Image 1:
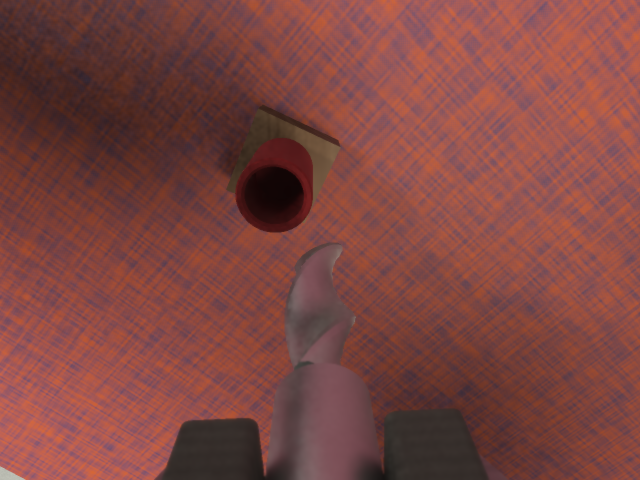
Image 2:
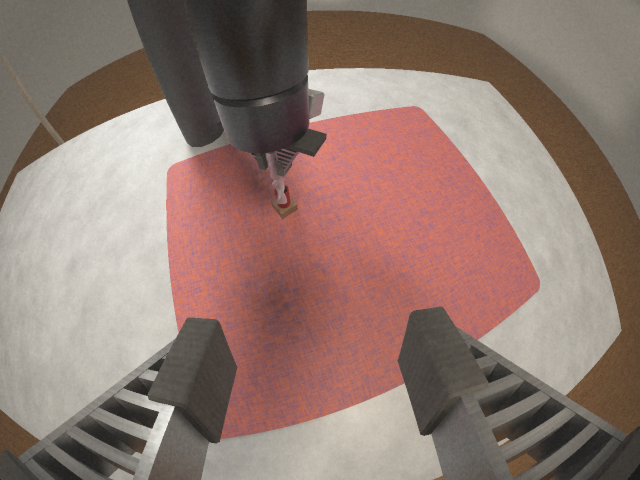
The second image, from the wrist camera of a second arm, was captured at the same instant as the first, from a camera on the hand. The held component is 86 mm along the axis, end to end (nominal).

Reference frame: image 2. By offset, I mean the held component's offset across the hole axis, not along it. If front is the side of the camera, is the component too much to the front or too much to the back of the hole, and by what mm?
Too much to the front, 17.7 mm.
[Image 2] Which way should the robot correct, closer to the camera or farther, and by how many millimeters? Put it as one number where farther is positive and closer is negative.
+17.7 mm
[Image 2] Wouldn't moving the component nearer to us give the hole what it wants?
No
